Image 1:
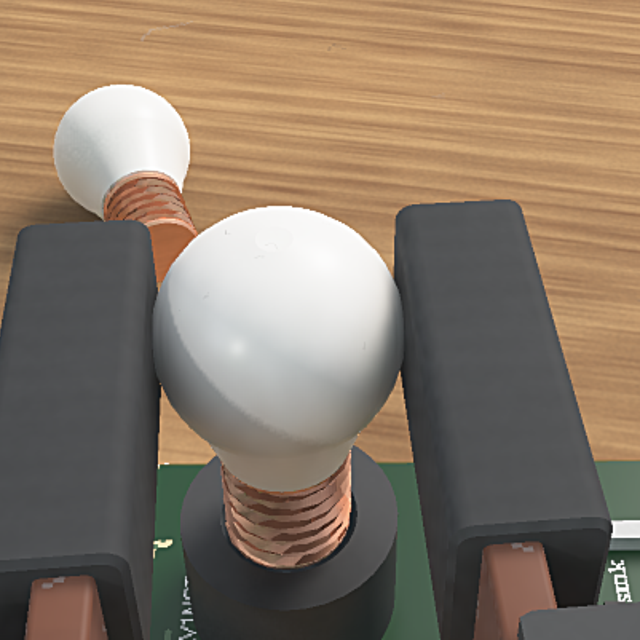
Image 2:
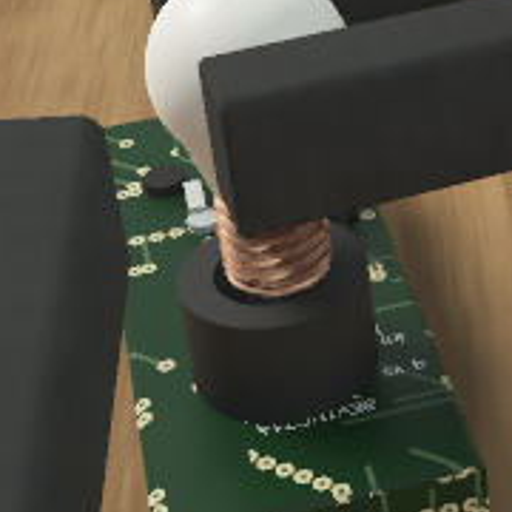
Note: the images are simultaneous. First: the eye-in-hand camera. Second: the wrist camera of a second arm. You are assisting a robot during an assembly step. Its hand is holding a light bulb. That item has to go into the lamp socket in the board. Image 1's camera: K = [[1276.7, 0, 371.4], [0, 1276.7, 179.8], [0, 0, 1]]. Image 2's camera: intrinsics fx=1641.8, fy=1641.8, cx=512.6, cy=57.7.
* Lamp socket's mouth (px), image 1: [289, 513]
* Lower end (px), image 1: [288, 519]
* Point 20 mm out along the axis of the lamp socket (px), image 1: [281, 370]
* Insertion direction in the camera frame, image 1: [-0.01, 0.78, 0.63]
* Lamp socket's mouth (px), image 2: [272, 269]
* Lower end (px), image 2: [279, 266]
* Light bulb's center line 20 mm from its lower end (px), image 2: [256, 109]
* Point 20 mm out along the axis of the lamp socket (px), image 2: [249, 112]
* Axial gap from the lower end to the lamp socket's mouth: 0.2 mm
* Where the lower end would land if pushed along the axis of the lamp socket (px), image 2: [279, 267]
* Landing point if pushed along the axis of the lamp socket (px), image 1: [288, 520]
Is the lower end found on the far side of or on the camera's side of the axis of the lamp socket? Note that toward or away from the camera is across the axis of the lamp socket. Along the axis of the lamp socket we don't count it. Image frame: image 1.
Camera's side
